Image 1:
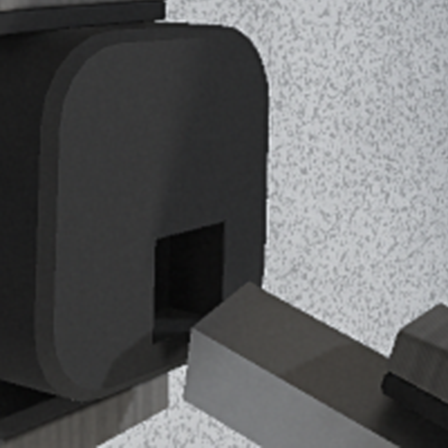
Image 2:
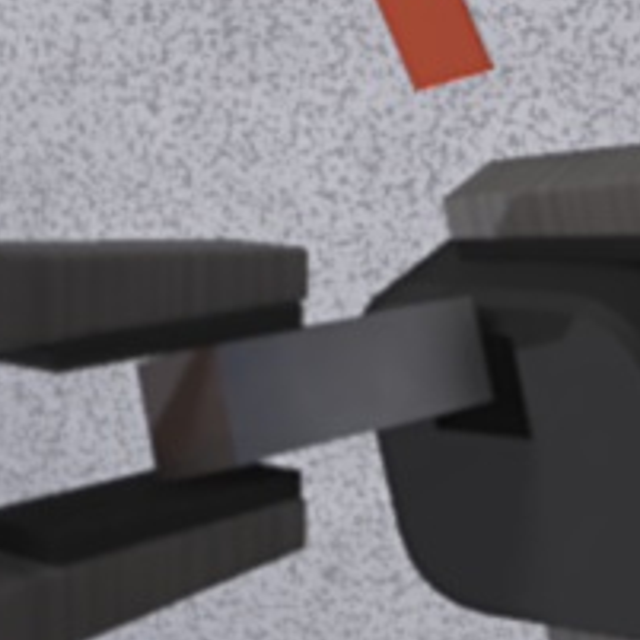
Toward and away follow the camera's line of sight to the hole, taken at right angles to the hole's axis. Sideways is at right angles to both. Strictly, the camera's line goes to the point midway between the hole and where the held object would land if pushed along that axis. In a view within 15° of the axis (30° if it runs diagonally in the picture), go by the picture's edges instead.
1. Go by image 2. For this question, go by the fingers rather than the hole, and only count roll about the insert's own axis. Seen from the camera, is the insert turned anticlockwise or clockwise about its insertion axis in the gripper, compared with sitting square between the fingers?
Anticlockwise
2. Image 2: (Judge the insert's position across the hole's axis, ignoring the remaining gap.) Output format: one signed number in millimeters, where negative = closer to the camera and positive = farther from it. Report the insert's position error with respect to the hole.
-3.6
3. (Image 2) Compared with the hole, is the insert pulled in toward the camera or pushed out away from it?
Pulled in
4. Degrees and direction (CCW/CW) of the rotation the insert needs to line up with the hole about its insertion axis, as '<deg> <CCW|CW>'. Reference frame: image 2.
16.5 CW
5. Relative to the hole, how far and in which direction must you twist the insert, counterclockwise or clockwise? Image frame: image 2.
Twist it 16.5° clockwise.
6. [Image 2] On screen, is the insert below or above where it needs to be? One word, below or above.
above
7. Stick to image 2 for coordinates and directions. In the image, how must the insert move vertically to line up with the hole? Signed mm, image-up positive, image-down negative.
-3.4 mm
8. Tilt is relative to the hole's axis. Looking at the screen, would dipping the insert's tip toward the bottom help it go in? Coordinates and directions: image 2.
No
